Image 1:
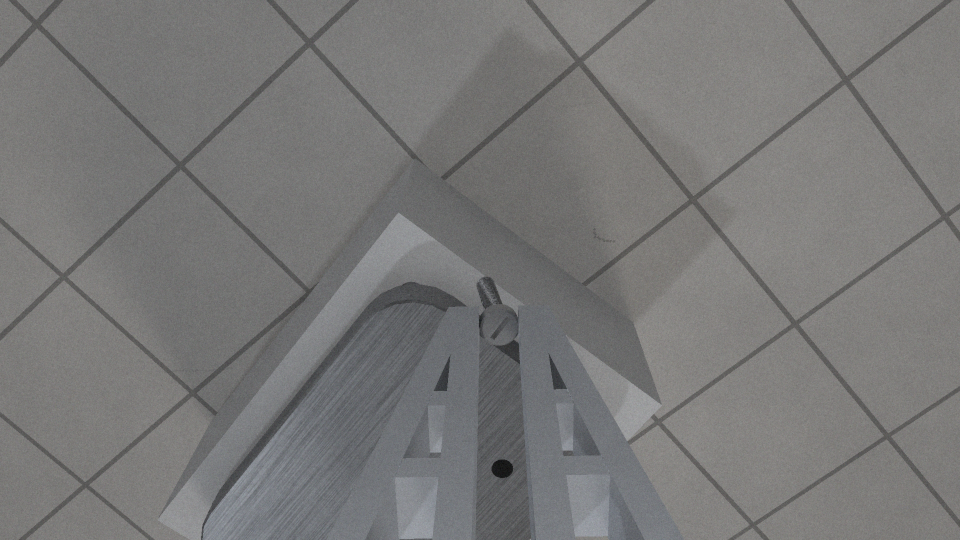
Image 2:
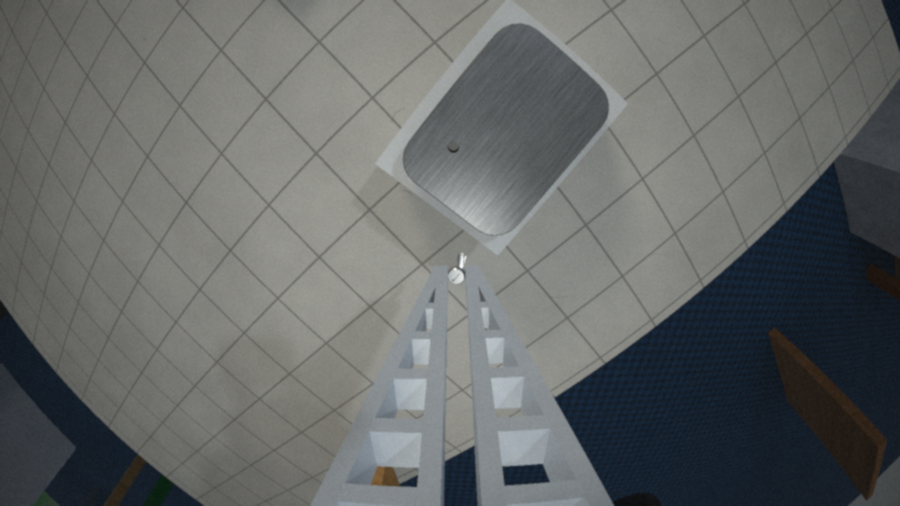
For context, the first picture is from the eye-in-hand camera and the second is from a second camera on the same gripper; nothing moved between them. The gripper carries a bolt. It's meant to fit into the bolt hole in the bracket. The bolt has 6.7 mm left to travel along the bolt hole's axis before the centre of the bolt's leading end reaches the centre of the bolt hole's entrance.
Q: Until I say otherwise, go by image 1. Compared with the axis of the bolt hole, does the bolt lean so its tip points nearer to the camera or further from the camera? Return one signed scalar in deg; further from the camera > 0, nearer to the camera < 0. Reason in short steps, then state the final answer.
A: If it were straight, the bolt would be seen about 22° from end-on
It's seen about 22° from end-on
Its rear end leans 22 - 22 = 0°
So: 0

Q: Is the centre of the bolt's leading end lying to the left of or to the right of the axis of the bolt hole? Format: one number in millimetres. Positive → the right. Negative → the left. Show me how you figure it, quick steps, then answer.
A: Tip at (485, 284), bolt hole at (502, 468)
Gap along the axis ≈ 6.7 mm
Pushed straight in, it lands at (485, 269)
Its miss has a component of 14.4 px to the left
Scale that way ≈ 5.77 px/mm
Offset = 14.4 / 5.77 = 2.5 mm
So: -2.5

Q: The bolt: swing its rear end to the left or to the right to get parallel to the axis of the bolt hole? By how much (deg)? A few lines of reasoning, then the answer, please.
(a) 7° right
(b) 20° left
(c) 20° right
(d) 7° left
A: Tip at (485, 284)
10 mm back along its center line: (493, 308)
If it were straight, that would be at (485, 309)
The difference has a component of 8.4 px to the right
At about 6.71 px/mm, that's 8.4 / 6.71 = 1.3 mm
Its rear end leans asin(1.3 / 10) = 7° that way, so its tip points to the left
So: d

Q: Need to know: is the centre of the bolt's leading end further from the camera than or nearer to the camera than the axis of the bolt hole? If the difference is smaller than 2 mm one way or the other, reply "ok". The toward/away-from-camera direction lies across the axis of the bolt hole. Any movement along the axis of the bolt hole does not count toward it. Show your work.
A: Tip at (485, 284), bolt hole at (502, 468)
Gap along the axis ≈ 6.7 mm
Pushed straight in, it lands at (485, 269)
Its miss has a component of 198.9 px nearer to the camera
Scale that way ≈ 5.15 px/mm
Offset = 198.9 / 5.15 = 38.6 mm
So: Nearer

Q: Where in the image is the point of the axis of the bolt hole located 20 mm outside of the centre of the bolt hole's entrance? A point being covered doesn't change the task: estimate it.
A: (503, 538)

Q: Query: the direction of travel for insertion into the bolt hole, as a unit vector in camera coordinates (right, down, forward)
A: [0.01, -0.37, 0.93]

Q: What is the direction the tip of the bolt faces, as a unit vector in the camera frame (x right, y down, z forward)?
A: [-0.12, -0.35, 0.93]

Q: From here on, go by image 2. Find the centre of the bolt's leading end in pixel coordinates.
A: (461, 256)

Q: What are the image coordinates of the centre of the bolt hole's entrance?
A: (453, 147)

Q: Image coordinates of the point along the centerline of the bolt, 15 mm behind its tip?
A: (456, 273)

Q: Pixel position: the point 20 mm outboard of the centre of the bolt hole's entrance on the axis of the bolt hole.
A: (453, 155)

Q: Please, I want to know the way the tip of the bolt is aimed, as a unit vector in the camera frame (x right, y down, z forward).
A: [0.13, -0.38, 0.92]

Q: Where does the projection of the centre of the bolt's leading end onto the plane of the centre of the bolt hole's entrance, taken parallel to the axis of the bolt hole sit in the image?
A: (461, 249)

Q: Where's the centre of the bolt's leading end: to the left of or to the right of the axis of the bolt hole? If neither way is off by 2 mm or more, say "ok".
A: Right

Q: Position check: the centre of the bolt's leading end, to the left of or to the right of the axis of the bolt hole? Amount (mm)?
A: Right, 3.0 mm

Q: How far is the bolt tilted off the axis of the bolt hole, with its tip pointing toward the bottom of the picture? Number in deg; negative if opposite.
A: -1
